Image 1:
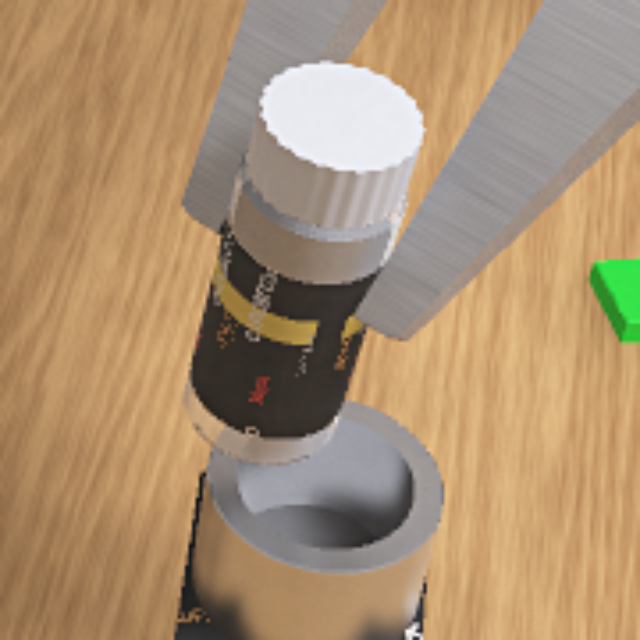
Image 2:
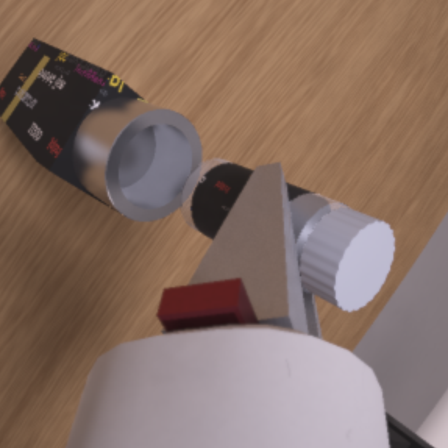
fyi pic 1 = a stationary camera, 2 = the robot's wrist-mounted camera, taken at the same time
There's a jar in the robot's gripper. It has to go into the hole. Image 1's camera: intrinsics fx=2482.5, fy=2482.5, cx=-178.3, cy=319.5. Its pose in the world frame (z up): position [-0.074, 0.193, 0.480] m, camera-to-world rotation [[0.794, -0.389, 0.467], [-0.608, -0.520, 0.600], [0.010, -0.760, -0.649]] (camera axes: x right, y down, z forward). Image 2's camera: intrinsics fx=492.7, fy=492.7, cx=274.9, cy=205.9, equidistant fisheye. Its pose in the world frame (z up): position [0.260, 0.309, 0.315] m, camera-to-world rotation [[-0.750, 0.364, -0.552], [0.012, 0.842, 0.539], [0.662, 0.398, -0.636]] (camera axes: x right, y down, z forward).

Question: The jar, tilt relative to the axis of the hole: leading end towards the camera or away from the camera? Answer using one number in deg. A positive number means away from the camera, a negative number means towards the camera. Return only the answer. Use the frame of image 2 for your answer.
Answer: 4
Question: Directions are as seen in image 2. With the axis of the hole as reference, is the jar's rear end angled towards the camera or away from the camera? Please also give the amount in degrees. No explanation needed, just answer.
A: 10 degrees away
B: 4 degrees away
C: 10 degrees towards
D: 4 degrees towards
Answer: D
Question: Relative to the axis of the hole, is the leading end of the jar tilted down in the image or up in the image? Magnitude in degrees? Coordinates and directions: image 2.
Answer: 0 degrees
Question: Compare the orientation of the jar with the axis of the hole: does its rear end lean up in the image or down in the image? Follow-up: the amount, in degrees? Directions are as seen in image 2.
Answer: 0 degrees
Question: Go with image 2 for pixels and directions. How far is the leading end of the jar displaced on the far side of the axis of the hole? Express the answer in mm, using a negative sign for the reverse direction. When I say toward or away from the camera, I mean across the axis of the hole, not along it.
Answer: 14
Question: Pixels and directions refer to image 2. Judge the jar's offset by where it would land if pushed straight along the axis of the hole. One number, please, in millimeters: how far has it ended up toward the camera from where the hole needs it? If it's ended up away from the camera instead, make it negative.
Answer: -14 mm
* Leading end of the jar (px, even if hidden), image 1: [257, 414]
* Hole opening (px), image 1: [325, 480]
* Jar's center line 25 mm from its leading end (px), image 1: [285, 315]
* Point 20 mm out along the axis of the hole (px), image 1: [340, 404]
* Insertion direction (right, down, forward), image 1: [0.01, 0.70, 0.72]
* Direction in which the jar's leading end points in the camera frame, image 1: [-0.06, 0.68, 0.73]
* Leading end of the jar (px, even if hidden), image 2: [208, 194]
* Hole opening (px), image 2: [157, 167]
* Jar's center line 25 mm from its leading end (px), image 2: [254, 215]
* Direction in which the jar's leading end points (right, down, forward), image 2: [-0.68, -0.29, 0.68]
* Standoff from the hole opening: 16 mm
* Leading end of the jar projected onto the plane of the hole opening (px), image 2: [182, 181]
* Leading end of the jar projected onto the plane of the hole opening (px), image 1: [247, 473]
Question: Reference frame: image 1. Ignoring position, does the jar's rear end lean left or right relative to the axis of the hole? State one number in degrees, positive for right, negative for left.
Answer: 4
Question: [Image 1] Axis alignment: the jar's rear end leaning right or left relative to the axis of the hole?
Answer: Right
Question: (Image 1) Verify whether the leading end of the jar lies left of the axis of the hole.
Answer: Yes
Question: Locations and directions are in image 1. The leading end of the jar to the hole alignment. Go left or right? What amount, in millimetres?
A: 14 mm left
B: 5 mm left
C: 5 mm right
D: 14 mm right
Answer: D
